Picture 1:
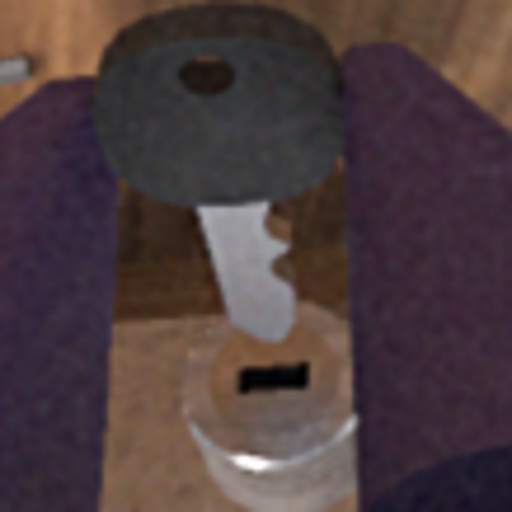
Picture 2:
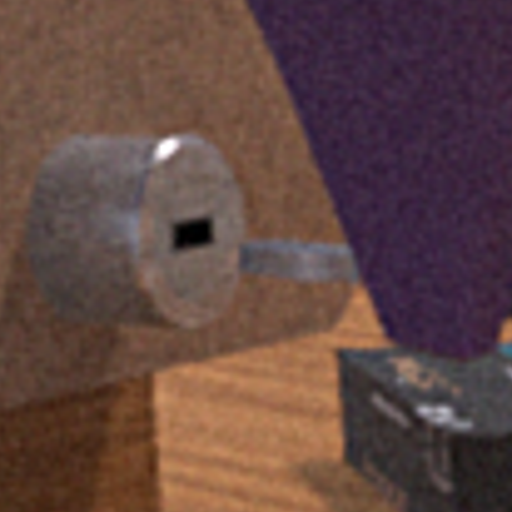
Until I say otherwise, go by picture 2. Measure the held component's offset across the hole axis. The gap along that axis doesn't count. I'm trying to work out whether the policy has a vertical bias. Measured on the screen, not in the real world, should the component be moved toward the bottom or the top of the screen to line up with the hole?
Top
